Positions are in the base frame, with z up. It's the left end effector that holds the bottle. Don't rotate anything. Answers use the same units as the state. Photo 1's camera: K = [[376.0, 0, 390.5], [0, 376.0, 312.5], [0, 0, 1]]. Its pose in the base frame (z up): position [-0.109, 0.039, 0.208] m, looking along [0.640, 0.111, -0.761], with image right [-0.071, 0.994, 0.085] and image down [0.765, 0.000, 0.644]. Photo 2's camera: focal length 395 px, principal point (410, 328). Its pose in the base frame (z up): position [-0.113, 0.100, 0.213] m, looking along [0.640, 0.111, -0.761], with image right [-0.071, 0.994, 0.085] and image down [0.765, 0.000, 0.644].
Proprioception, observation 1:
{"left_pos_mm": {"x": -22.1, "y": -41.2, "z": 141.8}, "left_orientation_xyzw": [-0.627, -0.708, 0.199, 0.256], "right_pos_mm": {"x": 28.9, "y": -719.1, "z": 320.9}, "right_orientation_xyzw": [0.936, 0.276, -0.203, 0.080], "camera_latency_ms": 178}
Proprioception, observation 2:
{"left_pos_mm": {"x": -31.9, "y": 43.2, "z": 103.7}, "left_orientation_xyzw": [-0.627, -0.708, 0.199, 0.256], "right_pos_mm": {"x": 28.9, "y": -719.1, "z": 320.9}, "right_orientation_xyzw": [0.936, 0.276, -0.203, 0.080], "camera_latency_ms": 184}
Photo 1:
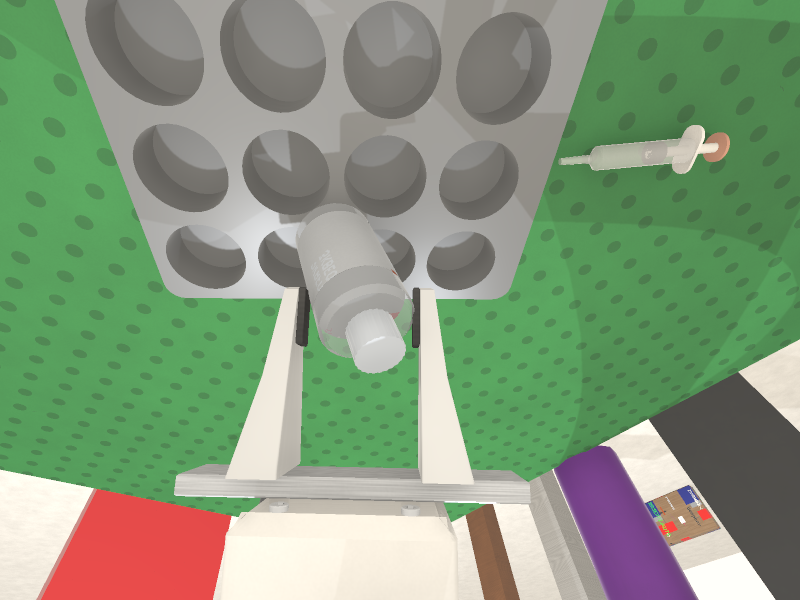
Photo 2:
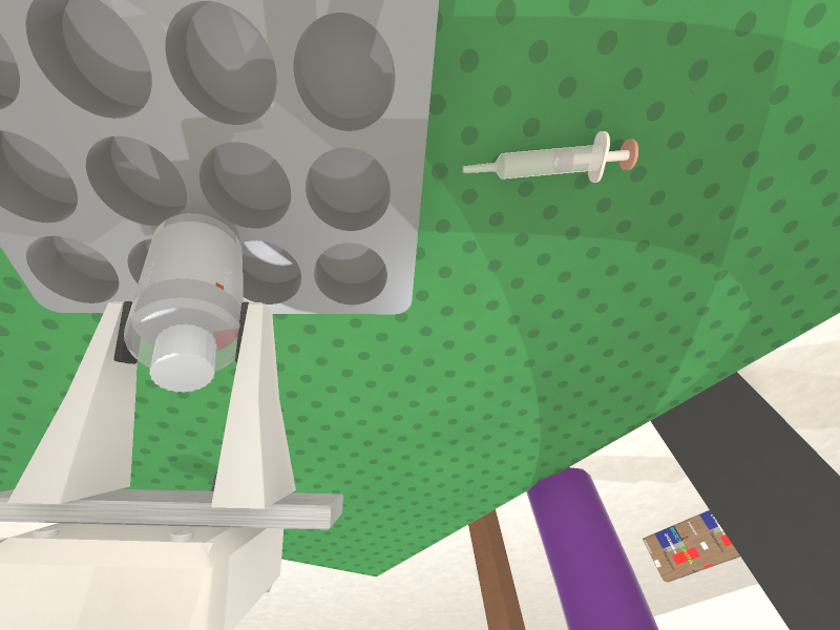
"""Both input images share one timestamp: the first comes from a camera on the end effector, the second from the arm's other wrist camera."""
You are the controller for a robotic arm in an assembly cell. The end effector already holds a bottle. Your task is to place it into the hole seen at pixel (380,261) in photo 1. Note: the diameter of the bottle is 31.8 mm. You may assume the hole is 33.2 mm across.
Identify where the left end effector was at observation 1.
{"x": -22.1, "y": -41.2, "z": 141.8}
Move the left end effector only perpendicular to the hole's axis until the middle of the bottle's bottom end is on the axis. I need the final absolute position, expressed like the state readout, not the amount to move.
{"x": -16.1, "y": 64.4, "z": 103.7}
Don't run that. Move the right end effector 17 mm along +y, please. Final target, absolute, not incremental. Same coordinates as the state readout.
{"x": 28.9, "y": -702.1, "z": 320.9}
